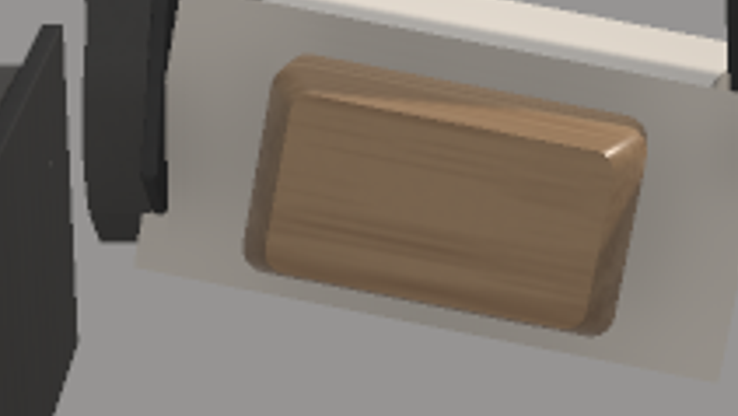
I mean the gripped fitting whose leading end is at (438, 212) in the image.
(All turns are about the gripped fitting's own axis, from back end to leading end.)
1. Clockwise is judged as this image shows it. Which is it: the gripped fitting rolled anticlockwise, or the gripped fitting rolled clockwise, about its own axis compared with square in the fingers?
Clockwise
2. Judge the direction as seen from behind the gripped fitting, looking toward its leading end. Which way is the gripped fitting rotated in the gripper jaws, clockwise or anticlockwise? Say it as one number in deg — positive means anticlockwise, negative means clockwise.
11
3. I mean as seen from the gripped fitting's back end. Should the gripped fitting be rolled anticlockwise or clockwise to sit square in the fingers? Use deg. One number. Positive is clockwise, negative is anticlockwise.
11
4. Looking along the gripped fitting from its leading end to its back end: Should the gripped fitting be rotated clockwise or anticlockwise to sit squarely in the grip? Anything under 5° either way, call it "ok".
Anticlockwise
